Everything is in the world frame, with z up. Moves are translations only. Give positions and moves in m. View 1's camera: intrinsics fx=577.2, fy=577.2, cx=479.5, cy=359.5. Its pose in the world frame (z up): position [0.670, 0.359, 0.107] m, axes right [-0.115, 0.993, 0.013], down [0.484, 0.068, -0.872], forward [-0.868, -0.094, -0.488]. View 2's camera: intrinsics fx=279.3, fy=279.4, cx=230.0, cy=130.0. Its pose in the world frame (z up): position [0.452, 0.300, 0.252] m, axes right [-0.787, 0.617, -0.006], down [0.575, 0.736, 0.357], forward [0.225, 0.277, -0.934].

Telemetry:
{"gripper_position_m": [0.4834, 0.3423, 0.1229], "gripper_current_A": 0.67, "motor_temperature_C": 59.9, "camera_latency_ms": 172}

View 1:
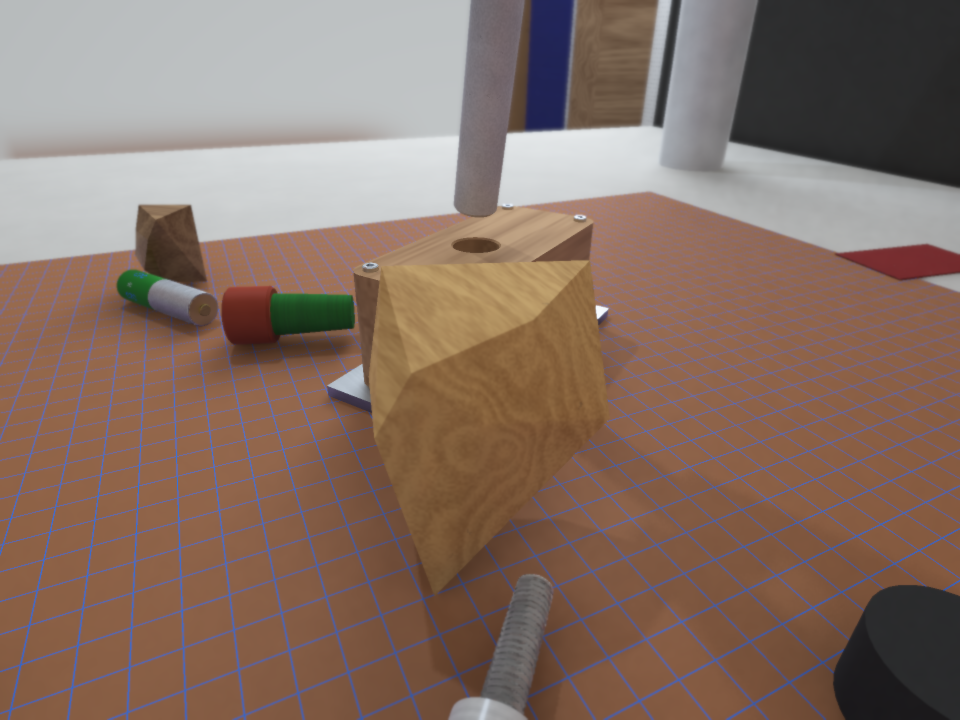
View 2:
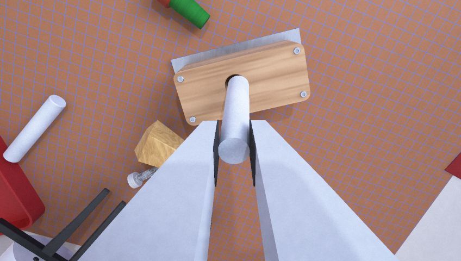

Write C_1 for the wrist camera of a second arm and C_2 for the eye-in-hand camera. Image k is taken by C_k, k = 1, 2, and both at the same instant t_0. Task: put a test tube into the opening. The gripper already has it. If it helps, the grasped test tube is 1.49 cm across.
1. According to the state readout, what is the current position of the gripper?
[0.4834, 0.3423, 0.1229]
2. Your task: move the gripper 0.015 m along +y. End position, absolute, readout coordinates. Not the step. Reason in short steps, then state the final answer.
Now at [0.4834, 0.3423, 0.1229]
Move by [0.0000, 0.0150, 0.0000]
x: 0.4834 + 0.0000 = 0.4834
y: 0.3423 + 0.0150 = 0.3573
z: 0.1229 + 0.0000 = 0.1229
Final answer: [0.4834, 0.3573, 0.1229]
